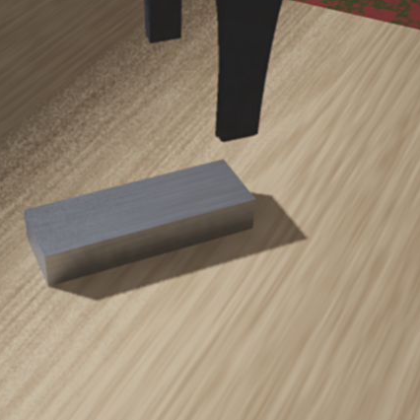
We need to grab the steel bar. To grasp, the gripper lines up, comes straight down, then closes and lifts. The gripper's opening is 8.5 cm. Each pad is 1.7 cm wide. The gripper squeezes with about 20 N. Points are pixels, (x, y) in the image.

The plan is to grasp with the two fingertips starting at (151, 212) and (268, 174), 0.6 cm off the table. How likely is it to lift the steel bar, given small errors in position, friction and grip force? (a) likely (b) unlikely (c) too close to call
b
